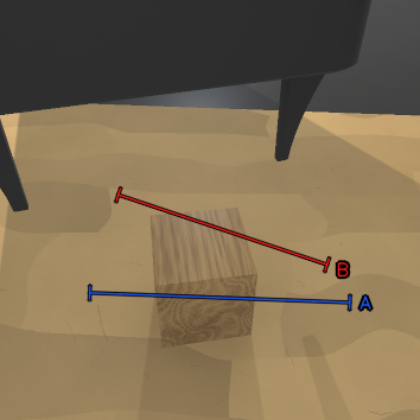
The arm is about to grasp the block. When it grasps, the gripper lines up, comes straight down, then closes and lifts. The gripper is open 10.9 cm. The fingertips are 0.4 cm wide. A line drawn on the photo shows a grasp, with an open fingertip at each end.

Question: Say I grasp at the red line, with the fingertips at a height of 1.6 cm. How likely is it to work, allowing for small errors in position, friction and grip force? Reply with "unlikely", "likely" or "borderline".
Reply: unlikely
